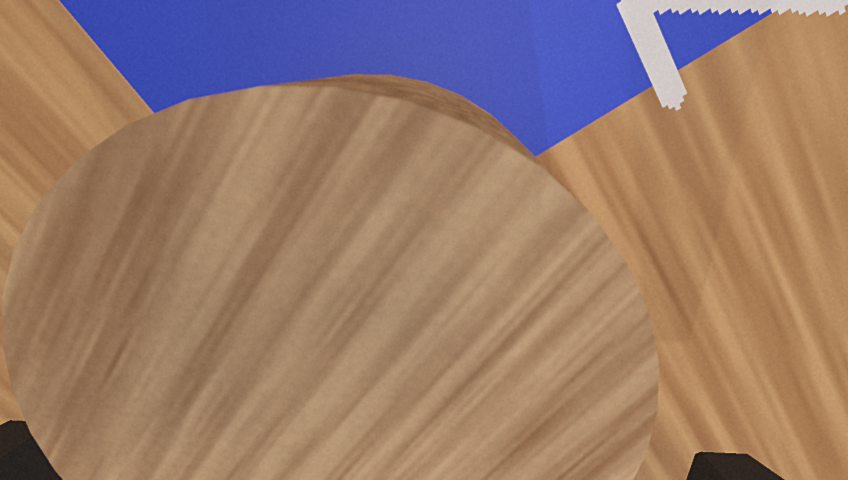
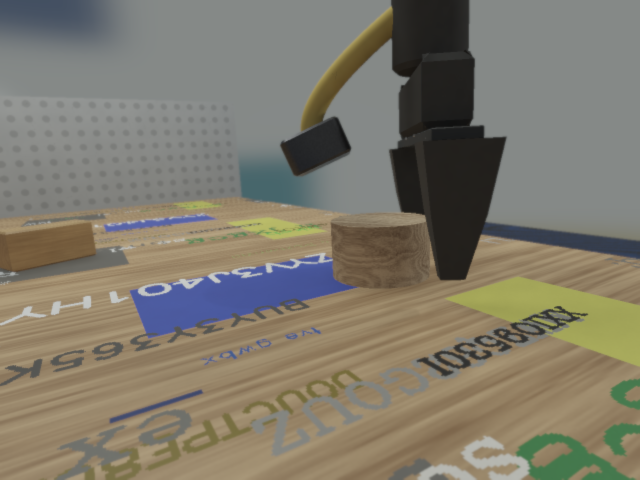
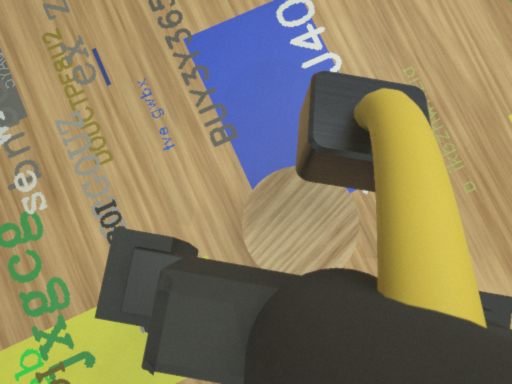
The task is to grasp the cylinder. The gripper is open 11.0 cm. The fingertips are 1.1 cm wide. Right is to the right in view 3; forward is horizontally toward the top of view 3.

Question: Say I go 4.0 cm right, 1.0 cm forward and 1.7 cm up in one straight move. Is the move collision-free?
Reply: No.
